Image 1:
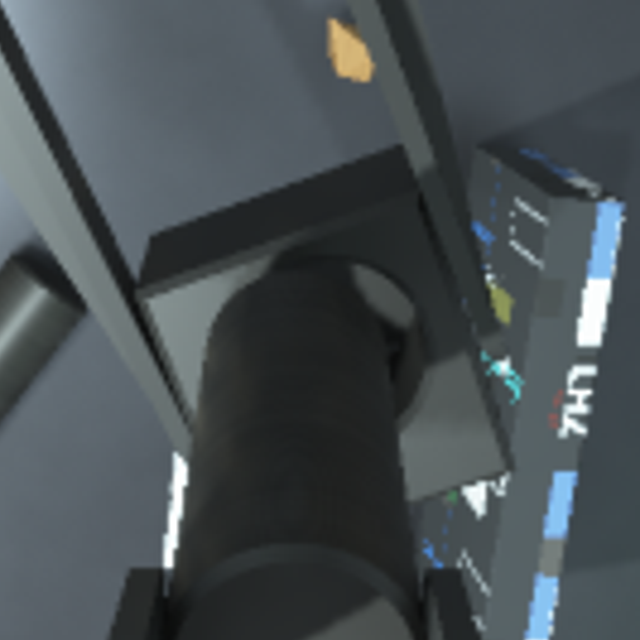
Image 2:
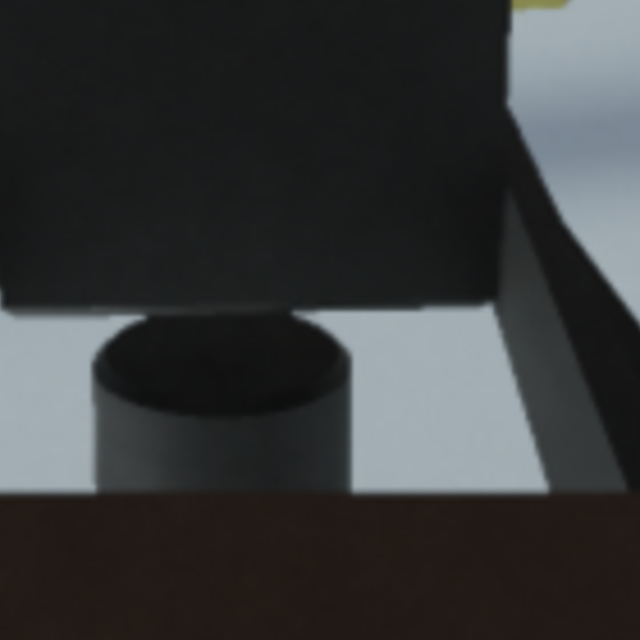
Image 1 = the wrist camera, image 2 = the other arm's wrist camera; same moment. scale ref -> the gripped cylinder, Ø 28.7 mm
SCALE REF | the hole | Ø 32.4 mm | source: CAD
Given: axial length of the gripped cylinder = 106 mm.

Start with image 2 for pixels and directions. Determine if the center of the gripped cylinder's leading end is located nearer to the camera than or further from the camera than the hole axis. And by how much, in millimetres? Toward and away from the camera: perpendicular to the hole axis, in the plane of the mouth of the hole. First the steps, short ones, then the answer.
Image 2: tip at (222, 348), hole at (254, 246)
Image 1: tip at (295, 356), hole at (328, 359)
Let g be the gap along the axis, d the offset away from image 2's camera, and s the offset to the right in image 2
s ≈ -3.7 mm
In image 2 it looks 11.1 mm out along the axis: 0.94 g - 0.34 d = 11.1
In image 1 it looks -0.8 mm out along the axis: 0.31 g + 0.9 d - 0.31 s = -0.8
Solving: g = 9.8 mm, d = -5.5 mm
Answer: nearer, 5.5 mm

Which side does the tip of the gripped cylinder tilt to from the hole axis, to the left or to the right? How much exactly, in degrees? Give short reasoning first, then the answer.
Tip at (222, 348)
10 mm back along its center line: (222, 432)
If it were straight, that would be at (222, 432)
The difference has a component of 0.0 px to the right
At about 9.0 px/mm, that's 0.0 / 9.0 = 0.0 mm
Its rear end leans asin(0.0 / 10) = 0° that way
Answer: 0°
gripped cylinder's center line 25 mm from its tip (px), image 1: (295, 410)
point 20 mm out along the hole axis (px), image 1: (331, 400)
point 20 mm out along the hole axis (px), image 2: (255, 412)
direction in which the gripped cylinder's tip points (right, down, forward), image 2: [0.00, -0.97, -0.25]
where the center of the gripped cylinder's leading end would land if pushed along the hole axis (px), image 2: (221, 264)
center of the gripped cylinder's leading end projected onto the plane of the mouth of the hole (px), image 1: (295, 337)
